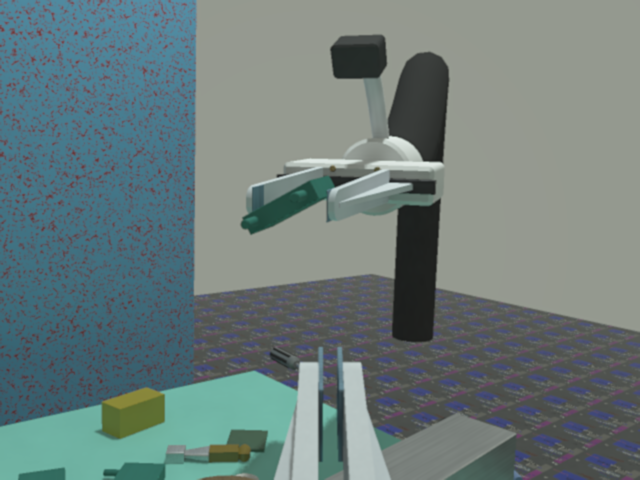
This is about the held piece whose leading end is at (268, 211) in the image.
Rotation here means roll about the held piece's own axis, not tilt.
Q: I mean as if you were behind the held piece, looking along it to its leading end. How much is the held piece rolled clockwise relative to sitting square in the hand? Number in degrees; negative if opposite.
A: 29
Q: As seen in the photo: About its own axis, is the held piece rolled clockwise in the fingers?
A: No
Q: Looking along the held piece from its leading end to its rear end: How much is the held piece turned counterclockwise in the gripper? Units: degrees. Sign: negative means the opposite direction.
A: 29
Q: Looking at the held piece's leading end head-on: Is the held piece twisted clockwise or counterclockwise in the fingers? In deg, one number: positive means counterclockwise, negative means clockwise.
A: 29
